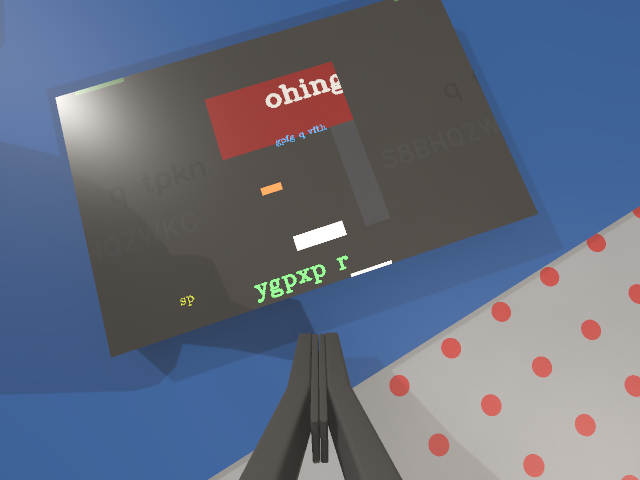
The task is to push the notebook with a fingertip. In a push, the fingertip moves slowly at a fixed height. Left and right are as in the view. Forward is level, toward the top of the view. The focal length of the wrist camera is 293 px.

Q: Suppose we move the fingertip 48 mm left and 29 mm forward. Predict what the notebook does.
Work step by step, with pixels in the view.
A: The push goes from (319, 352) to (180, 263).
In the view, it goes mostly left.
The center of mass is at (290, 161).
The push's line passes below the center of mass.
Pushing left, below the center of mass, turns it clockwise.
Answer: It slides, and turns clockwise by about 20° (seen from above).
